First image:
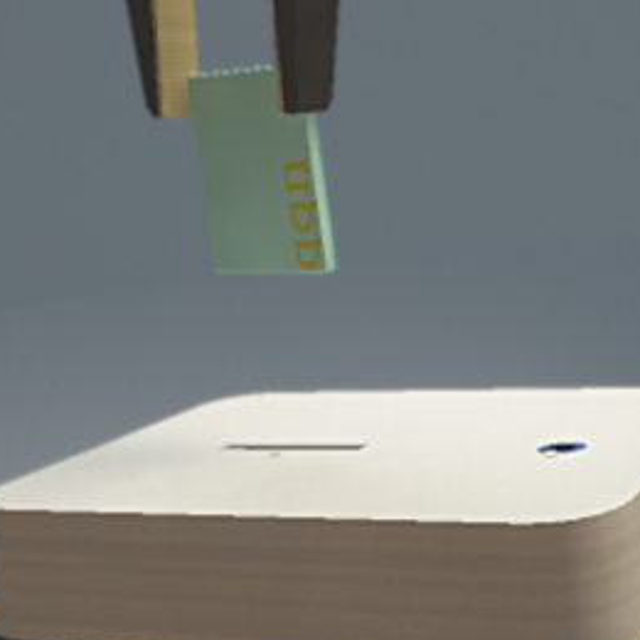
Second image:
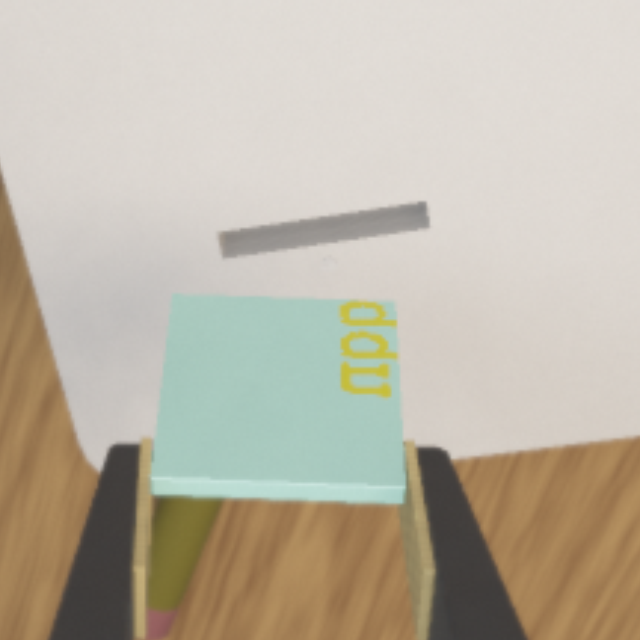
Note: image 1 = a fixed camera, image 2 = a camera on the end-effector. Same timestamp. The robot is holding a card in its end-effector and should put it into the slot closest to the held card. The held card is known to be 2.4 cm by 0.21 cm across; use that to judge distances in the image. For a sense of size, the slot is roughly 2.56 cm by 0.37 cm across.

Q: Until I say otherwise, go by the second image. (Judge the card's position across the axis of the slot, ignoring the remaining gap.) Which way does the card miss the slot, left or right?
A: left
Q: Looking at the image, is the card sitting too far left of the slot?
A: Yes
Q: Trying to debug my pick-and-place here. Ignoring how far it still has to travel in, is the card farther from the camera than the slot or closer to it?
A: Closer
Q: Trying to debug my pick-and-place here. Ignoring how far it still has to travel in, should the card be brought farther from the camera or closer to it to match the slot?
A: Farther
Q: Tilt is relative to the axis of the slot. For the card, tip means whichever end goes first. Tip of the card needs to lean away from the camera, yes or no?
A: Yes
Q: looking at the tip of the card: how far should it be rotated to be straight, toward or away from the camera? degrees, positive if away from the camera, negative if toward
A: +4°
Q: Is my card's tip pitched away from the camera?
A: No.
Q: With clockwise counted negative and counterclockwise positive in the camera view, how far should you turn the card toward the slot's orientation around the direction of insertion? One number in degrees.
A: +12°
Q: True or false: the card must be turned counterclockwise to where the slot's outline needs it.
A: True
